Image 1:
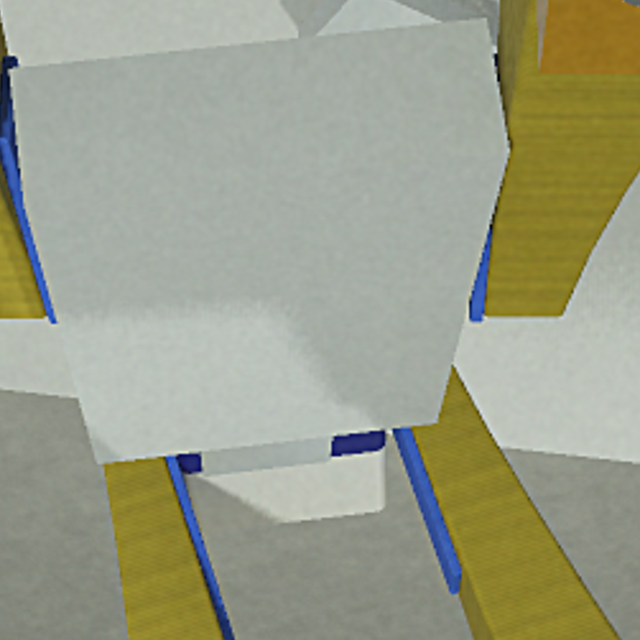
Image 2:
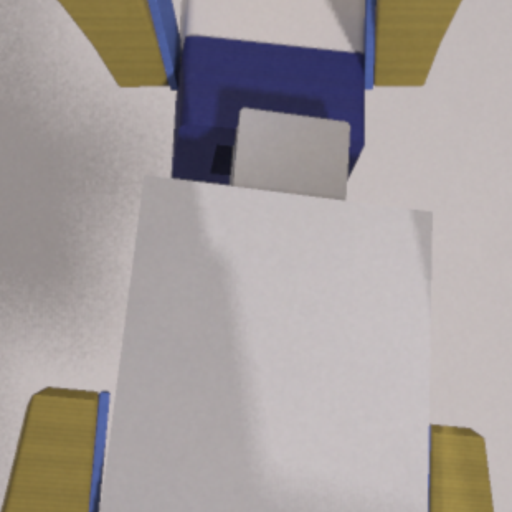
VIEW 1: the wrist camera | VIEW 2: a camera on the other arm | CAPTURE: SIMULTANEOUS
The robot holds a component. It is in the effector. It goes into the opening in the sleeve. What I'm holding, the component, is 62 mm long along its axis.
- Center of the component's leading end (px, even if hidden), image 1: (261, 431)
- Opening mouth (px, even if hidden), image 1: (266, 335)
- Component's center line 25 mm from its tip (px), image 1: (260, 332)
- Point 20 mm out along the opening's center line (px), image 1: (251, 230)
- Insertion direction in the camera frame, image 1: [0.03, 0.31, 0.95]
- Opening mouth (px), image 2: (264, 164)
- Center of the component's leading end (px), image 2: (290, 133)
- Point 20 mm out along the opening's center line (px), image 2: (259, 325)
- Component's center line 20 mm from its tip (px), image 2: (278, 297)
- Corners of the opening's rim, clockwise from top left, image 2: (216, 144), (321, 154), (309, 182), (209, 173)
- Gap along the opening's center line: 1 mm
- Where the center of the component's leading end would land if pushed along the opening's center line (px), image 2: (290, 127)
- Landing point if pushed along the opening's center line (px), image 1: (261, 434)
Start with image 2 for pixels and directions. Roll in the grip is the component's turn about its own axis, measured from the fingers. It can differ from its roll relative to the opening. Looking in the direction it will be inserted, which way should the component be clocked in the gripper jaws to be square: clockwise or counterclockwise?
Clockwise
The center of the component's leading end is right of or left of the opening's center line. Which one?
Right
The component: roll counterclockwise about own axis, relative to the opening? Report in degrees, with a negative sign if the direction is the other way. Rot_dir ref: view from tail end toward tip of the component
+1
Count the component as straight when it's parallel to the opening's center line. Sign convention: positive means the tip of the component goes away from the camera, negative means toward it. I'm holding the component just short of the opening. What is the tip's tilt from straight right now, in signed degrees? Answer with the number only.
6
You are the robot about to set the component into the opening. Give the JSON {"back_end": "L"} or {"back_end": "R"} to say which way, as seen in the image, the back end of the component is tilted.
{"back_end": "L"}
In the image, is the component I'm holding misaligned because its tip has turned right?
Yes
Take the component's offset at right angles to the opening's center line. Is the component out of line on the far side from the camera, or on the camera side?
On the camera side, 10 mm.
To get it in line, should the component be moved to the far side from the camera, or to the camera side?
To the far side from the camera, 10 mm.
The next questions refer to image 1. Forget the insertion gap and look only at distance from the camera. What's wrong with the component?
Too close to the camera.
